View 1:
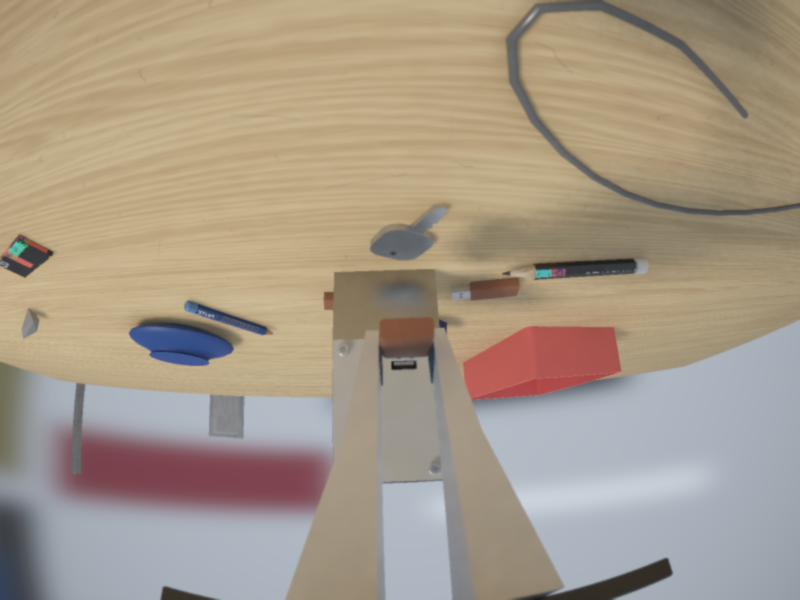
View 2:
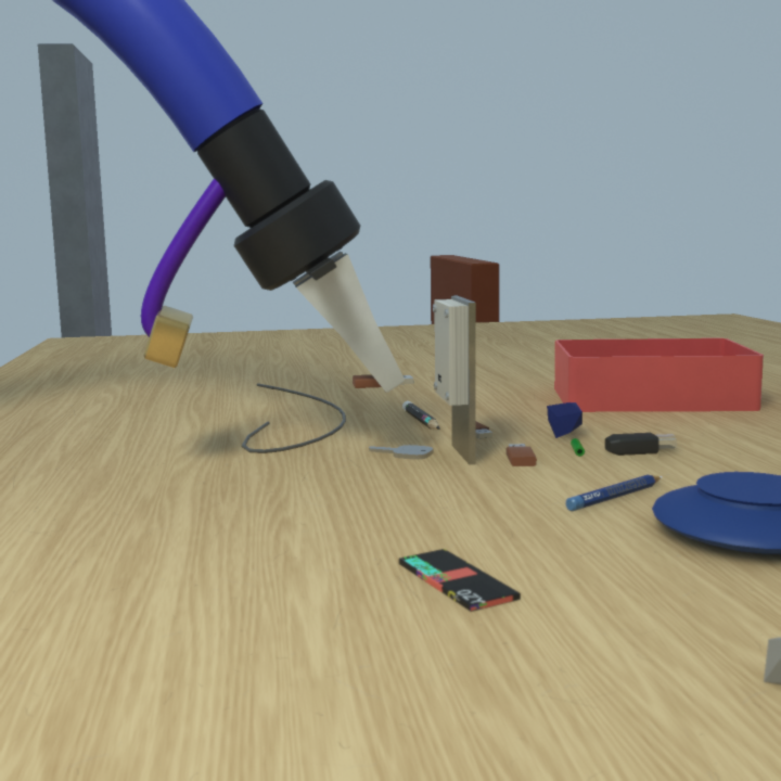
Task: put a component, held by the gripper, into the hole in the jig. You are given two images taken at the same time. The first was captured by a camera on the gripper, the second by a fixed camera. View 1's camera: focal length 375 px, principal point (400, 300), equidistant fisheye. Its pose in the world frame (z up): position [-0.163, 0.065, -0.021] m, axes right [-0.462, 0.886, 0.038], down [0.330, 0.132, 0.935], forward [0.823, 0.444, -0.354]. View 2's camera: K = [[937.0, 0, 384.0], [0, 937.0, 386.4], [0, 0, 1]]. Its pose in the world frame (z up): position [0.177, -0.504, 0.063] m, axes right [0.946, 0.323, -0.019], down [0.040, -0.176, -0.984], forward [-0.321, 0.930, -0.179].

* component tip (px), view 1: (404, 355)
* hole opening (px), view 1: (403, 364)
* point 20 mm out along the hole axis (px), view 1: (404, 356)
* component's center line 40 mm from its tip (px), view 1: (406, 330)
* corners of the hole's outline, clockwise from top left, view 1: (390, 360), (416, 359), (417, 369), (391, 370)
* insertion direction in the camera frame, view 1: [-0.01, 0.35, 0.94]
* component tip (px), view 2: (412, 379)
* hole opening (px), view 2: (439, 378)
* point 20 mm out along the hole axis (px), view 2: (412, 379)
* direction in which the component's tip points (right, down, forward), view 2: [0.99, -0.04, 0.14]
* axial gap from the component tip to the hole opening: 21 mm
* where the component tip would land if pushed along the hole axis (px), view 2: (439, 378)
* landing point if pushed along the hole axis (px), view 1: (403, 364)

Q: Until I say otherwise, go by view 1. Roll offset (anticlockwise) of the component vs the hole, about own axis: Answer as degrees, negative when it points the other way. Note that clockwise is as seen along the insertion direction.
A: 0

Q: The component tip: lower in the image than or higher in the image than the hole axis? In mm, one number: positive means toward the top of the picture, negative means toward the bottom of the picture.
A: 0
